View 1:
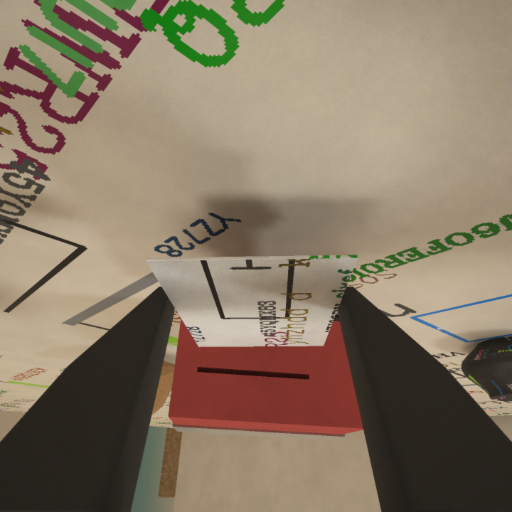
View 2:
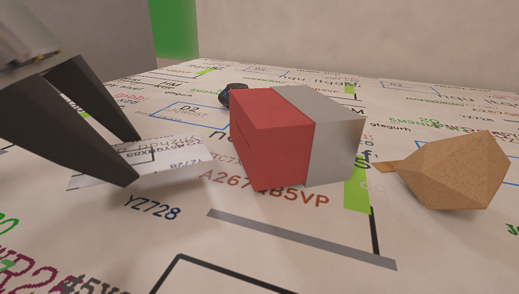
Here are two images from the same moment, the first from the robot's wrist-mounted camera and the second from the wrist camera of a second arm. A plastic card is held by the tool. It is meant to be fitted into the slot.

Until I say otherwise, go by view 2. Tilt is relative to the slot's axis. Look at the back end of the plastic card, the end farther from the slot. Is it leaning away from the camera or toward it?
Toward it
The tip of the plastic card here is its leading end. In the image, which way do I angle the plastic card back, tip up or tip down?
Tip down
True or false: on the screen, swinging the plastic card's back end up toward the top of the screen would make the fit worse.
False
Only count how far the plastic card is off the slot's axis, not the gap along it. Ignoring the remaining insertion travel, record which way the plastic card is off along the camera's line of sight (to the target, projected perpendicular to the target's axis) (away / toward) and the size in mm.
Away, 2.6 mm
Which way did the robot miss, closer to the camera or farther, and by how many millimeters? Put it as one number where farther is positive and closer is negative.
+2.6 mm
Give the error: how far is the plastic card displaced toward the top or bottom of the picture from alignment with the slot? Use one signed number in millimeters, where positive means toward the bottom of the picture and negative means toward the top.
+5.4 mm
